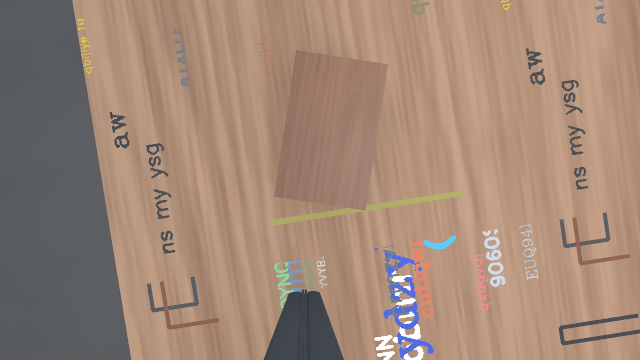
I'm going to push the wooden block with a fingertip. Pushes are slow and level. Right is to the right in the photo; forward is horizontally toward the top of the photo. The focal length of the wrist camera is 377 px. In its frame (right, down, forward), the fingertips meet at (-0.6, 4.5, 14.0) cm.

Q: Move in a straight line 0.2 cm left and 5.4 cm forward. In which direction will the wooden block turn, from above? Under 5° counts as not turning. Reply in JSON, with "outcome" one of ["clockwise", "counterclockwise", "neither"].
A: {"outcome": "clockwise"}
